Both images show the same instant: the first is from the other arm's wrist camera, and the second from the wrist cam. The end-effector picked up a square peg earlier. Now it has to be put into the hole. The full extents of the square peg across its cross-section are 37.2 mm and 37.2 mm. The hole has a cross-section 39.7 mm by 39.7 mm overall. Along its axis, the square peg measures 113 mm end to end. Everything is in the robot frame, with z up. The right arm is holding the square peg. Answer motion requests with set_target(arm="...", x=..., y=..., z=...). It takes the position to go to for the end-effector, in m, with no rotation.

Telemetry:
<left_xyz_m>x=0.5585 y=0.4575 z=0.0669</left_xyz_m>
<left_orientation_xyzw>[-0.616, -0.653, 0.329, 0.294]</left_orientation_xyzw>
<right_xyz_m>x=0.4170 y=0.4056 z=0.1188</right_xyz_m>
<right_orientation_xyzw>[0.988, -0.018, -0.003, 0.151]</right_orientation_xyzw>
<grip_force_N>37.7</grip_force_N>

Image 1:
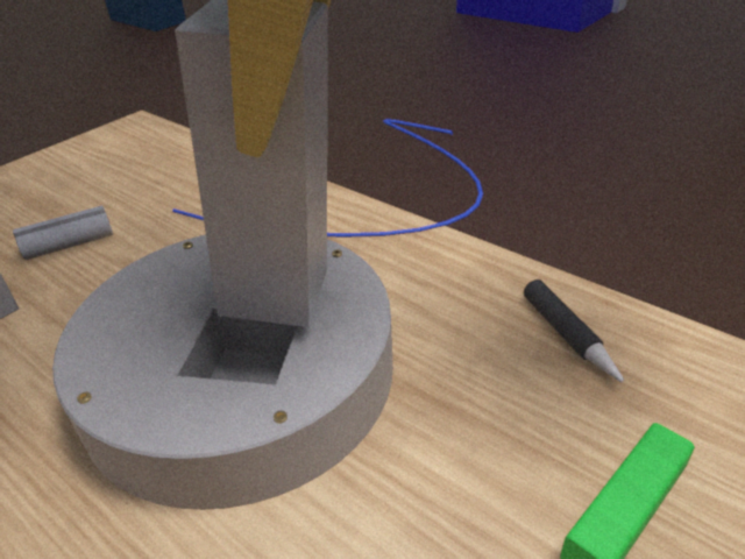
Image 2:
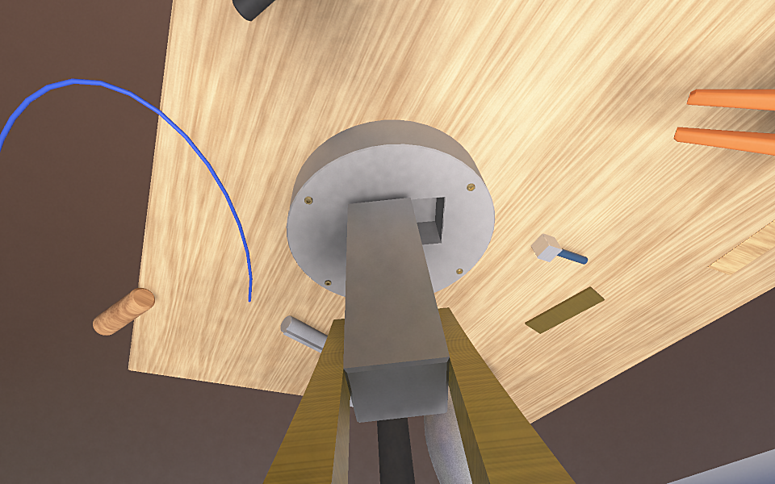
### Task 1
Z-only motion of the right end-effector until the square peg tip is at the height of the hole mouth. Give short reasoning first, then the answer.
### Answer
Now at x=0.4170 y=0.4056 z=0.1188
Move by x=0.0000 y=0.0000 z=-0.0096
x: 0.4170 + 0.0000 = 0.4170
y: 0.4056 + 0.0000 = 0.4056
z: 0.1188 - 0.0096 = 0.1092
So: set_target(arm="right", x=0.4170, y=0.4056, z=0.1092)
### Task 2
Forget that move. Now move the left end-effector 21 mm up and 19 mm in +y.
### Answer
set_target(arm="left", x=0.5585, y=0.4765, z=0.0879)
